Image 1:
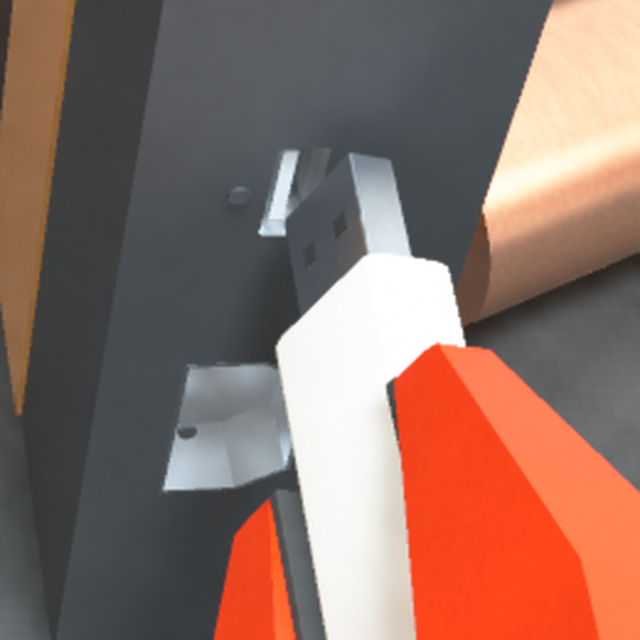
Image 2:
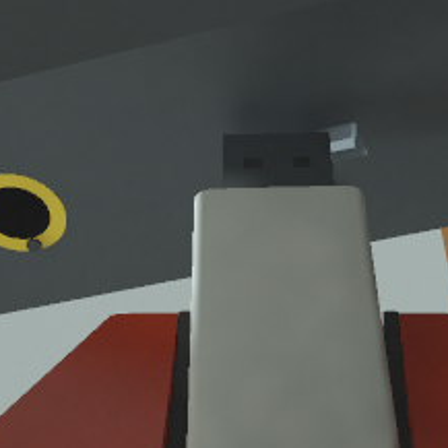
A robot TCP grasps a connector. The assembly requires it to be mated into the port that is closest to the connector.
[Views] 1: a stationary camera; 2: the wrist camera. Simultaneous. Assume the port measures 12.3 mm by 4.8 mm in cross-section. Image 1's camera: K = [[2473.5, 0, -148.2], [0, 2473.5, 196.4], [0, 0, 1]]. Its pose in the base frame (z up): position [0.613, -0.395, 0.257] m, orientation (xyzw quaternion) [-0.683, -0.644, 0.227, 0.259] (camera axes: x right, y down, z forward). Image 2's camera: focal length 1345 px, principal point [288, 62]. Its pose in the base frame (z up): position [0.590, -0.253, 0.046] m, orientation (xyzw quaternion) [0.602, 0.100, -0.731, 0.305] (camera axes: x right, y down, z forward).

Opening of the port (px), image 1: [294, 192]
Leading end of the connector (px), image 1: [335, 189]
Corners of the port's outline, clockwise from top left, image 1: [279, 148], [331, 147], [309, 233], [258, 235]
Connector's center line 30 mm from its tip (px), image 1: [395, 489]
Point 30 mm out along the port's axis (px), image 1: [360, 463]
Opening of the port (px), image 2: [310, 149]
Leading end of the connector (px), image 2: [275, 148]
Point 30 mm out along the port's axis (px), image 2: [286, 343]
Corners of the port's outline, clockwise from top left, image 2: [252, 144], [355, 122], [367, 154], [266, 176]
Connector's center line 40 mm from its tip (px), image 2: [290, 418]
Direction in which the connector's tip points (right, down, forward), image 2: [-0.04, -0.53, 0.84]
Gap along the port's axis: 0.0024 m
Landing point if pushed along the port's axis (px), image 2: [277, 135]
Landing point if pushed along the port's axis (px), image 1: [330, 170]

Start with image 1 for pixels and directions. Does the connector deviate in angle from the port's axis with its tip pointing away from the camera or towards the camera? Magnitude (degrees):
Towards, 7°

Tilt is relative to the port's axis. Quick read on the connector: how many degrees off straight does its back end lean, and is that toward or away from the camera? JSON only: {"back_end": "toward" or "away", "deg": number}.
{"back_end": "away", "deg": 7}

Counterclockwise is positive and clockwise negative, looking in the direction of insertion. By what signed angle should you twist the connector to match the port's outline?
+19°

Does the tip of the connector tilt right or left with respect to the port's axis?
Right

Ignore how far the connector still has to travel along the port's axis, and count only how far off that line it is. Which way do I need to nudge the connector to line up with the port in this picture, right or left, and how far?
Left, 3.7 mm

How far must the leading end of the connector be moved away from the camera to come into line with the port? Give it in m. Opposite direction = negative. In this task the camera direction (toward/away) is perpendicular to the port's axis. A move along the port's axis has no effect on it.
+0.0019

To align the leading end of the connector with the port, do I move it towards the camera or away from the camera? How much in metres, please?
Away, 0.0019 m

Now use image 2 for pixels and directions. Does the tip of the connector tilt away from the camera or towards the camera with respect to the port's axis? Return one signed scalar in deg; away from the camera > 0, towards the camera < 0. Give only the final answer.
+3

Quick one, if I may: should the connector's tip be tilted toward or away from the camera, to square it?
Toward
